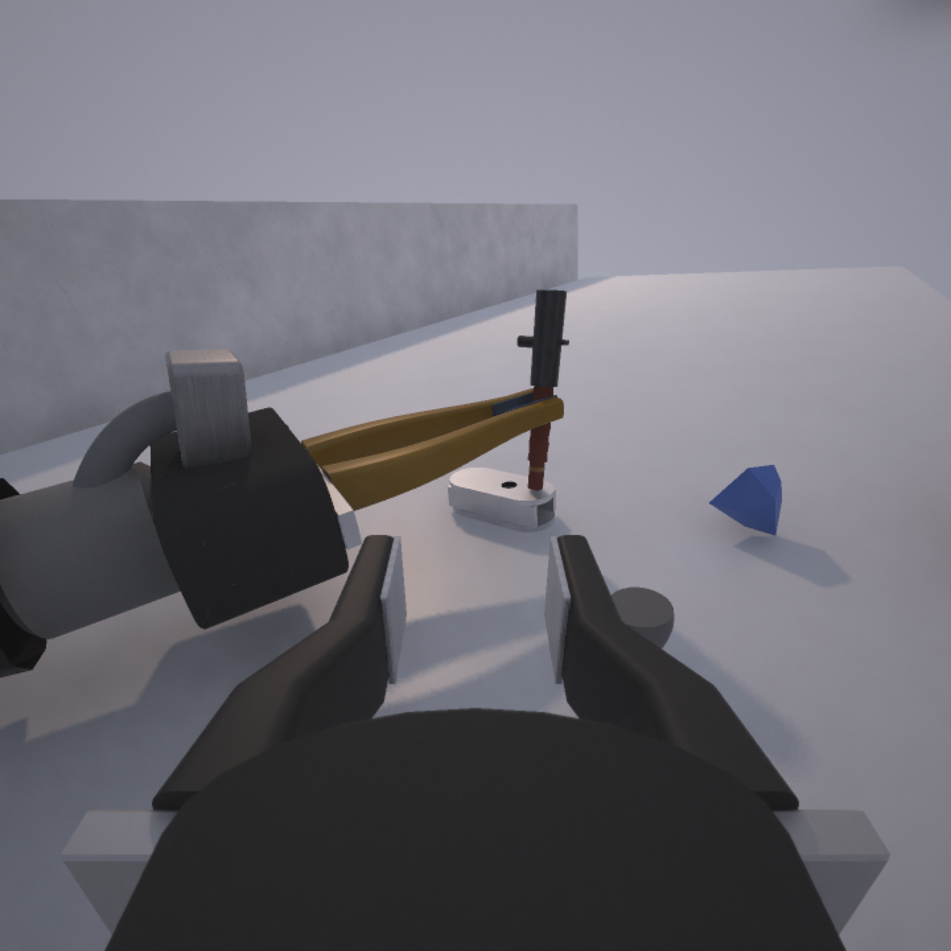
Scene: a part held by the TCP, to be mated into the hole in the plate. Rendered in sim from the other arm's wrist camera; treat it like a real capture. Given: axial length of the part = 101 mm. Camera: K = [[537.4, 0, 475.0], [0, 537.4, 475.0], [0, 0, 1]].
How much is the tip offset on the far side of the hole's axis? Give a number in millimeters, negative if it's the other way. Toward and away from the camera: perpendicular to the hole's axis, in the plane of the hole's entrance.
-8
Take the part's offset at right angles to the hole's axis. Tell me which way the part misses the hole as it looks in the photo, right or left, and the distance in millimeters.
Right, 14 millimeters
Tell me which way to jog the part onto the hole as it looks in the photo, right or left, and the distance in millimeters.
Left, 14 millimeters
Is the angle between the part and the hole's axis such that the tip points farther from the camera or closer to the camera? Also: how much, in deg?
closer, 9°
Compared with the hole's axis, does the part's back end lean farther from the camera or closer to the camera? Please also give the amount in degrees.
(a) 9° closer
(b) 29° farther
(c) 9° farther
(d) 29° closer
c
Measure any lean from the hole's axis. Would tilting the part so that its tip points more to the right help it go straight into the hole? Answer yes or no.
yes
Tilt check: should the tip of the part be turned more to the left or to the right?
right
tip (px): (535, 488)
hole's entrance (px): (509, 484)
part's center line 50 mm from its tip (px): (543, 395)
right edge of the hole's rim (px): (516, 484)
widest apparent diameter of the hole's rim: 15 px
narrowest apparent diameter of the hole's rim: 6 px
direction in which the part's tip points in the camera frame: [-0.05, 0.96, 0.27]
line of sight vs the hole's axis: 65°
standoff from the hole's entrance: 1 mm
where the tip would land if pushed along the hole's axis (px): (535, 490)
